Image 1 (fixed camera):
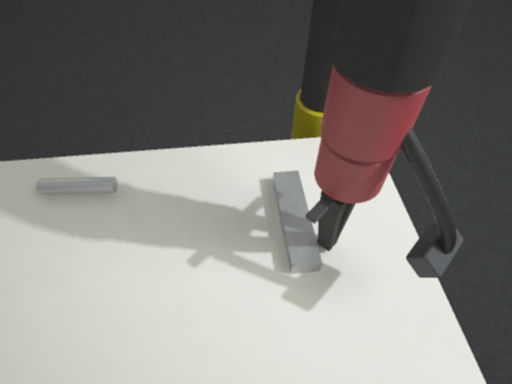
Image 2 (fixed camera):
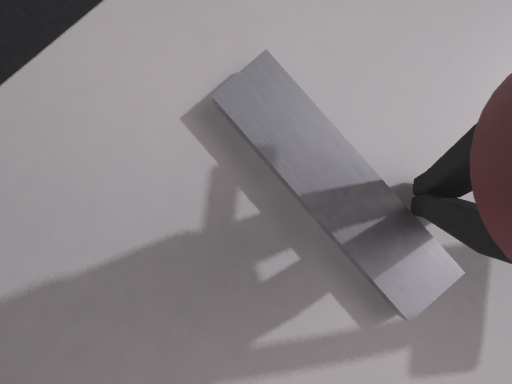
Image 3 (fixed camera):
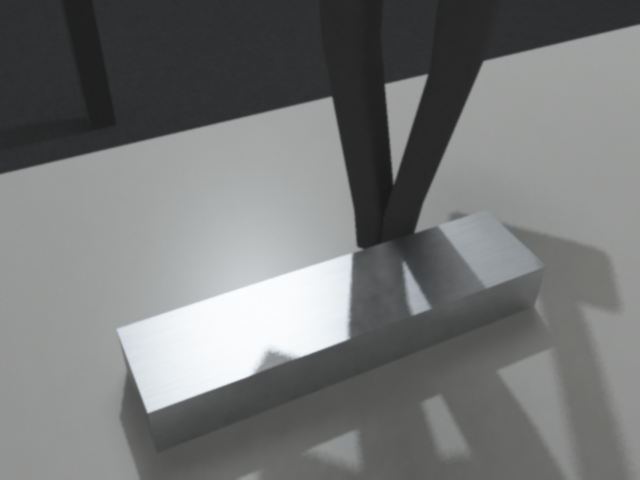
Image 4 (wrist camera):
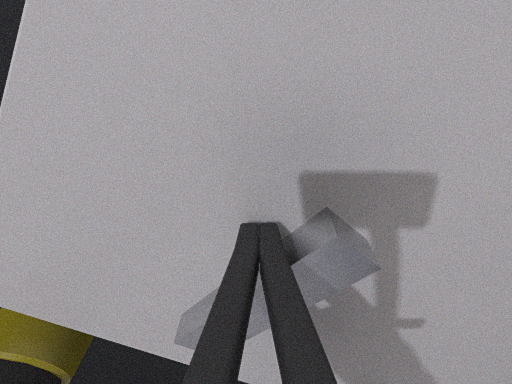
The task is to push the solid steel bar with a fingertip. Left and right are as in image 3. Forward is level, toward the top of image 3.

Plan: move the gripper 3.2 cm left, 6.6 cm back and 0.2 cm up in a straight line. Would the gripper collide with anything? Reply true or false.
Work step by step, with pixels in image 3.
Path of the gripper's tip: (385, 238) to (304, 360)
Height above the table: 0.6 cm to 0.8 cm
After 0.4 cm, a finger hits the solid steel bar at (404, 237).
Answer: true
